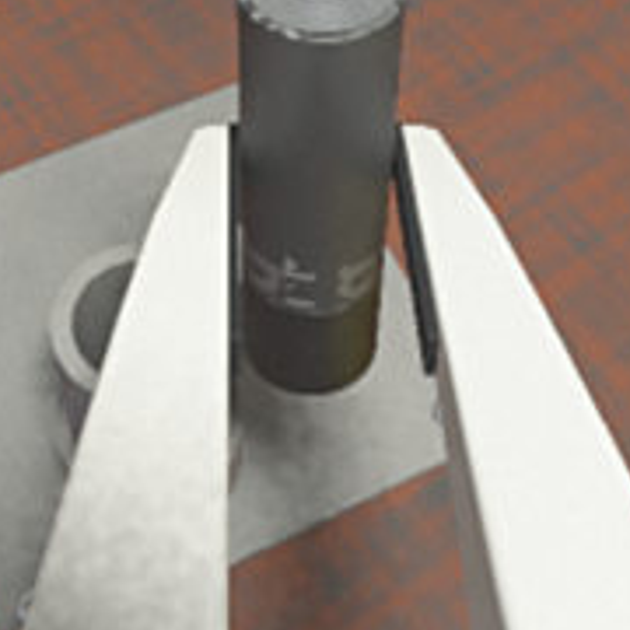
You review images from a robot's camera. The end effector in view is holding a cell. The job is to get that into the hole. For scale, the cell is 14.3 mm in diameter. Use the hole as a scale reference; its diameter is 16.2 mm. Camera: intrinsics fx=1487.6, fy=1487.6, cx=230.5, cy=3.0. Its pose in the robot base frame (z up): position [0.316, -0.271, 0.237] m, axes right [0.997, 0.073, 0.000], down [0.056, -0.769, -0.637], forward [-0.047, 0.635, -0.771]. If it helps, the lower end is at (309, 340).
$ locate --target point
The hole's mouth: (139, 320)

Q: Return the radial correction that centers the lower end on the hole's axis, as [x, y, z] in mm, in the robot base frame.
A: [-20.0, 9.2, 0.0]
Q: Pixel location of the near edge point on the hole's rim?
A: (137, 383)
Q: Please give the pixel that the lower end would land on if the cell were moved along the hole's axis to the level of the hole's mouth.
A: (304, 404)
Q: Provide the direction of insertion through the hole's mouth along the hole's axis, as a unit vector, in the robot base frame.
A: [0.00, 0.00, -1.00]
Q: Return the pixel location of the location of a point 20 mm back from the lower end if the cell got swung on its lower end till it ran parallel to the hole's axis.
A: (318, 243)
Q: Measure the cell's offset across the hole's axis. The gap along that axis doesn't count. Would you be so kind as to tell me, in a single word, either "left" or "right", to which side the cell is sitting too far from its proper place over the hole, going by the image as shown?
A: right
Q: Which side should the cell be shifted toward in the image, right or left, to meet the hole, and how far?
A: Left, 19.1 mm
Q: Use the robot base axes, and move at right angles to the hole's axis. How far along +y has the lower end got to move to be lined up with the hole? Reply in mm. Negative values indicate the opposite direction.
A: +9.2
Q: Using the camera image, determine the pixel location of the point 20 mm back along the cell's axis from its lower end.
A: (313, 216)
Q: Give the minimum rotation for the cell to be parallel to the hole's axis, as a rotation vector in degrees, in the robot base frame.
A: [9, 2, 0]
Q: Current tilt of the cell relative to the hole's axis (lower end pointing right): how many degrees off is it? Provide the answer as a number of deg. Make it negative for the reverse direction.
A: +1
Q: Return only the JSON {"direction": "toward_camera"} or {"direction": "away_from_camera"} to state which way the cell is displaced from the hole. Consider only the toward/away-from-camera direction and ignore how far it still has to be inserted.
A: {"direction": "toward_camera"}
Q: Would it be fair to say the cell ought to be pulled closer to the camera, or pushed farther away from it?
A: pushed
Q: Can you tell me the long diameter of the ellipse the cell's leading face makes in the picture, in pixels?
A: 135
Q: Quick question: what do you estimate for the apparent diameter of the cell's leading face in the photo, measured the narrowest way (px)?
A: 111
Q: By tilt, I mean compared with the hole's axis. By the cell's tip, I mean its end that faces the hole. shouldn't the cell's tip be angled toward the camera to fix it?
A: no
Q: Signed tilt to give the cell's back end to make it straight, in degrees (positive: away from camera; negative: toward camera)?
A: -9°
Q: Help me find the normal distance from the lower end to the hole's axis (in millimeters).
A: 22.0
